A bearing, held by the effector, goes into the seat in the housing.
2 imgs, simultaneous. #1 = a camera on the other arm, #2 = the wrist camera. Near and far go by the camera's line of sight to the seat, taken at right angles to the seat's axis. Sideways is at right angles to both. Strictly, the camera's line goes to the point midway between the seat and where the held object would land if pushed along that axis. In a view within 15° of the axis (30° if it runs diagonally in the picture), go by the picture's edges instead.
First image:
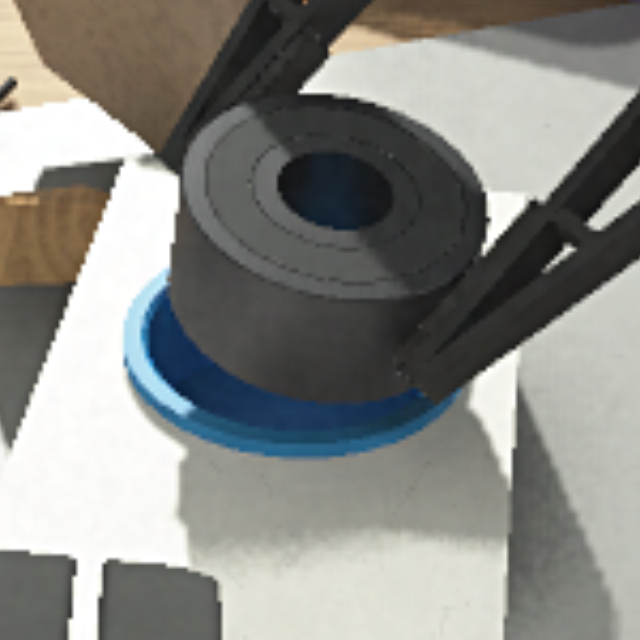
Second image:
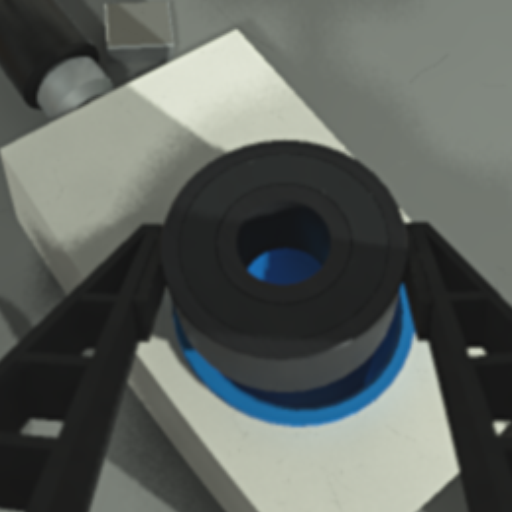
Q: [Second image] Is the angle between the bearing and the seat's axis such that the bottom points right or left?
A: Right
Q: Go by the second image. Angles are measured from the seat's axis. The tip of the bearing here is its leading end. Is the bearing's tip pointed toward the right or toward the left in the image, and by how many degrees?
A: Toward the right, 11°
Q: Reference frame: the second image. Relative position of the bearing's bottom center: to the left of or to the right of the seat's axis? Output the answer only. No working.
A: Left
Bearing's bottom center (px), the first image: [315, 290]
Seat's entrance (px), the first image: [294, 332]
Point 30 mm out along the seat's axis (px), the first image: [298, 152]
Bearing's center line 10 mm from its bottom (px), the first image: [326, 238]
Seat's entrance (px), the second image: [297, 304]
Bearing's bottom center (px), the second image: [285, 285]
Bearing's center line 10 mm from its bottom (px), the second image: [284, 263]
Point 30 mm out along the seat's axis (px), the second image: [331, 241]
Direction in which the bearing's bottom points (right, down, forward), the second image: [0.03, 0.62, 0.78]
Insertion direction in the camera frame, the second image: [-0.16, 0.60, 0.79]
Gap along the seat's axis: 9.4 mm
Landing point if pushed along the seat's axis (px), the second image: [277, 303]
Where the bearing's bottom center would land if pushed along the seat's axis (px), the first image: [314, 345]
